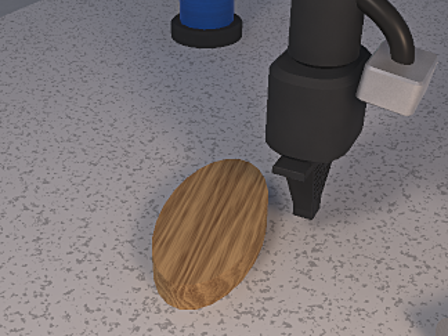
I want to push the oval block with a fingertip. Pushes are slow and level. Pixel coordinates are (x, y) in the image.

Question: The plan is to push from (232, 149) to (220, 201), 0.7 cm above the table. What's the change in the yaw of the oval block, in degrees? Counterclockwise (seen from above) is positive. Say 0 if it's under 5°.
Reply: 0
